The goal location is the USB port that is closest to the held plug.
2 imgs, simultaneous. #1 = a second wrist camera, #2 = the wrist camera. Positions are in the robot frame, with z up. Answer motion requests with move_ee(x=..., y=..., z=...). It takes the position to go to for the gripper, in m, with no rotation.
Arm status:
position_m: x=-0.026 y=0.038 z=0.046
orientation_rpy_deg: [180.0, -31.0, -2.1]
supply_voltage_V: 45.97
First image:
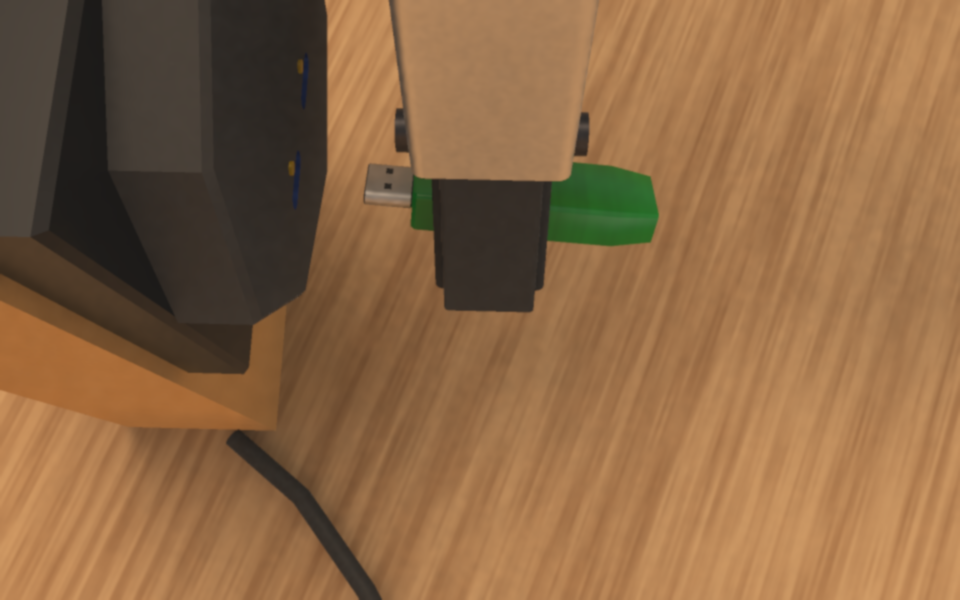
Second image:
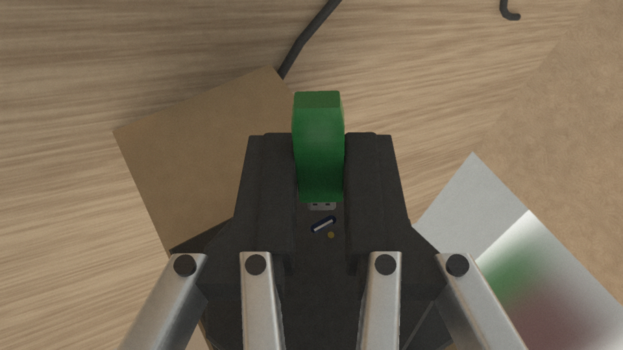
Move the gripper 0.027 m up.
move_ee(x=-0.026, y=0.038, z=0.073)
